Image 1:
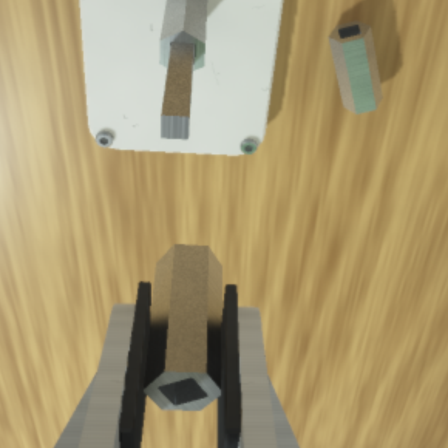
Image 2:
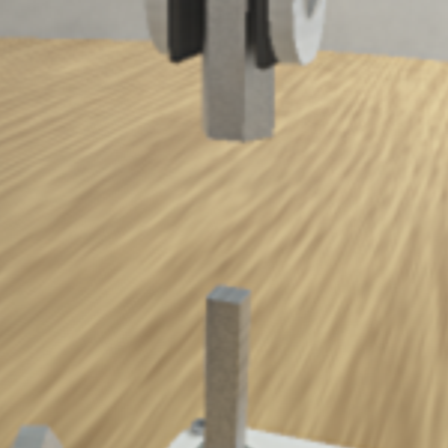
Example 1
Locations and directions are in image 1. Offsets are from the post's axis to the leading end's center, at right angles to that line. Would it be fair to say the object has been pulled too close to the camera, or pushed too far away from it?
pushed

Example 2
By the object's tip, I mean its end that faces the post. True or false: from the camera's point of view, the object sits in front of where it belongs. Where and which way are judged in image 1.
False

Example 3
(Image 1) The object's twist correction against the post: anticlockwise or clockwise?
The twist correction is clockwise.

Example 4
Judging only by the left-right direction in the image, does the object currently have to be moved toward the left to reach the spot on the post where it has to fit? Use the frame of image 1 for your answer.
Yes
